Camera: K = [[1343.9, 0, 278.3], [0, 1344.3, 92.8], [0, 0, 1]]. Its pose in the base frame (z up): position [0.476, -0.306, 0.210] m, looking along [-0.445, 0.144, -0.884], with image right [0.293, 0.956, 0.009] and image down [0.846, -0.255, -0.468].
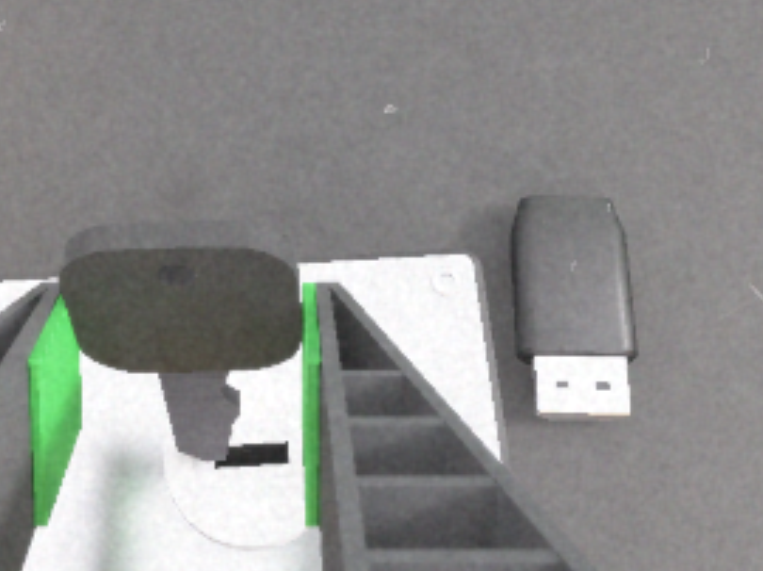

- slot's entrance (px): [251, 455]
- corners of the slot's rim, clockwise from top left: [213, 446], [287, 441], [289, 463], [214, 468]
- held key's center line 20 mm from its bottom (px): [199, 374]
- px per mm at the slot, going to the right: 7.9
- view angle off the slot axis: 12.9°
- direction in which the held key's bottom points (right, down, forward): [0.06, 0.65, 0.75]
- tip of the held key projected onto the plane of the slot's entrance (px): [215, 456]
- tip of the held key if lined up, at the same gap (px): [251, 451]

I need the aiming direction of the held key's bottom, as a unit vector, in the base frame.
[0.23, 0.00, -0.97]

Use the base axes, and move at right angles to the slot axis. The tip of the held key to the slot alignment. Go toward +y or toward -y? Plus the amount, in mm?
4.4 mm +y

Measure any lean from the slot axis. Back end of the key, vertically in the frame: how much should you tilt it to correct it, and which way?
13.0°, down

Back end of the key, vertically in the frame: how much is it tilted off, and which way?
13.0°, up

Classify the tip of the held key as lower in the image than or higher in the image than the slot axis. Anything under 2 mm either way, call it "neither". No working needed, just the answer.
neither

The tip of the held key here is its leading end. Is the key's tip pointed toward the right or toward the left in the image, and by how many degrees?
Toward the right, 3.7°

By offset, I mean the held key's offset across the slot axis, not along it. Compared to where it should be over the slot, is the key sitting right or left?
left

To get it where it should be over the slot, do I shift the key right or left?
right

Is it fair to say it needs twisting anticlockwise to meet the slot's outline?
Yes
